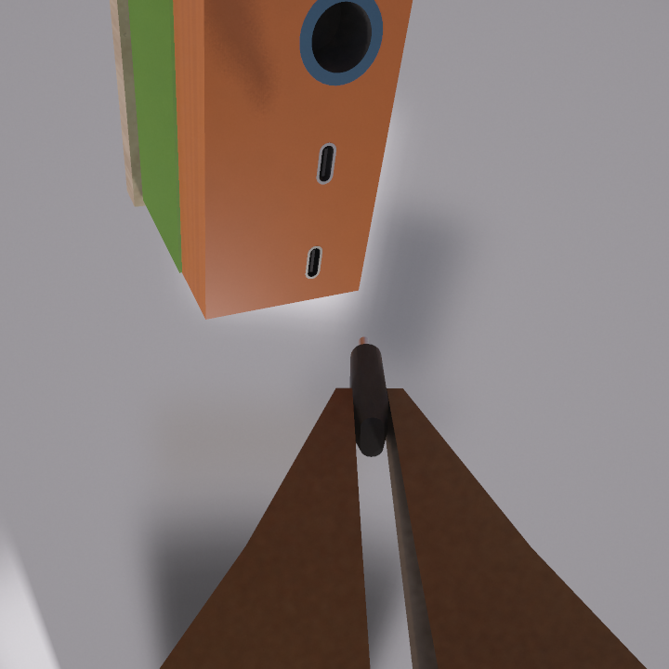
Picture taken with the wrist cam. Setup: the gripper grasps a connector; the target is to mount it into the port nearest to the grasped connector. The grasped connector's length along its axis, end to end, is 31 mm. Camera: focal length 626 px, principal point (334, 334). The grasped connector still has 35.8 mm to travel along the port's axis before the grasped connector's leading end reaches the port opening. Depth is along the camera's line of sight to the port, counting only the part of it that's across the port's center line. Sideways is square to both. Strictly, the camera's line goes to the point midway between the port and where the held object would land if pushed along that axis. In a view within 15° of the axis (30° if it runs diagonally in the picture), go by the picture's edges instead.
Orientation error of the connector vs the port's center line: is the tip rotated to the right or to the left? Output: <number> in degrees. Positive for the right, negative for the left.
13

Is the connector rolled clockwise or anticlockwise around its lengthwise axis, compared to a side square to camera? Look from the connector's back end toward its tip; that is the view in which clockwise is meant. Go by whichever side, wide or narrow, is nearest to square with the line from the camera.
clockwise

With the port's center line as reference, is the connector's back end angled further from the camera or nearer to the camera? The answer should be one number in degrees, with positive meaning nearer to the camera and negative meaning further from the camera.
29

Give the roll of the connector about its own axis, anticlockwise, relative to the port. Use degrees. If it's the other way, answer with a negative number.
3

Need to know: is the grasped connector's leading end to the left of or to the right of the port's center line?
left

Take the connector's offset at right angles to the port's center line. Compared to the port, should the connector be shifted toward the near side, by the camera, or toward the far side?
Toward the far side, 3.7 mm.

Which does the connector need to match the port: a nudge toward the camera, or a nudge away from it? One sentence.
It needs a nudge away from the camera.

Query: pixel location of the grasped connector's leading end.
(363, 354)

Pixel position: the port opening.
(313, 262)

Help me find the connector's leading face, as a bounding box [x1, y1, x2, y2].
[357, 336, 370, 371]

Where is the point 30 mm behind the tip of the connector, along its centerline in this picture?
(371, 433)

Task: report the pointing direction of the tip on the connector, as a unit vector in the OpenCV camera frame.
[0.00, -0.41, 0.91]

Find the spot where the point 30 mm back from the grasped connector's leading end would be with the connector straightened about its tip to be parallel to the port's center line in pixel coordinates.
(442, 460)
